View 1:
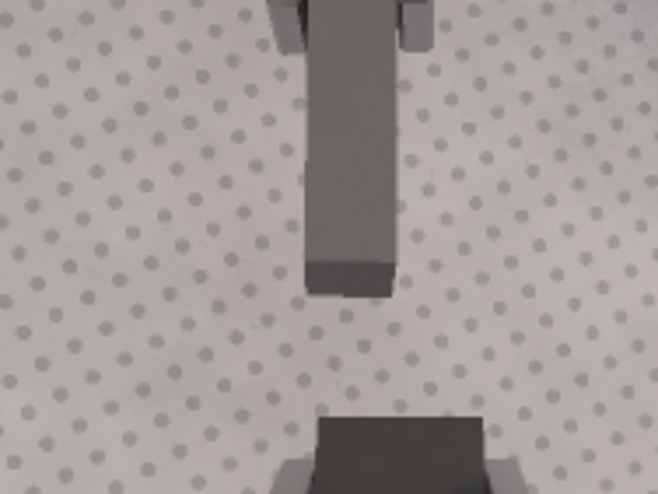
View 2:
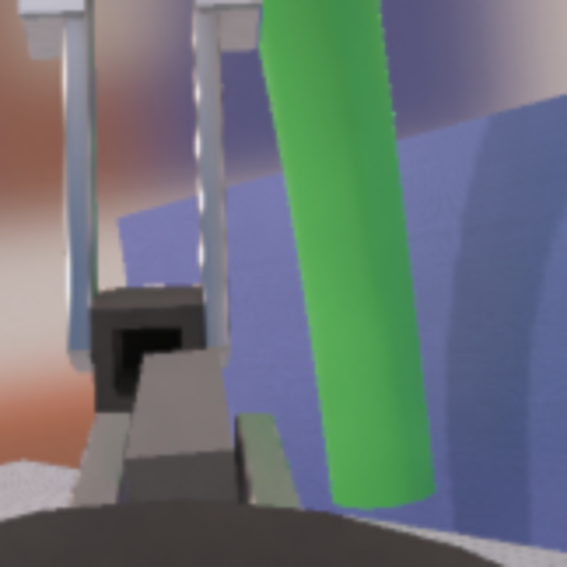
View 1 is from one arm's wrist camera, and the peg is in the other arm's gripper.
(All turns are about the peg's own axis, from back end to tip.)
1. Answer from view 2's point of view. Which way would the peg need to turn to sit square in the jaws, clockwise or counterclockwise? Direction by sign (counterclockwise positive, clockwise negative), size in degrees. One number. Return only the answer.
-6
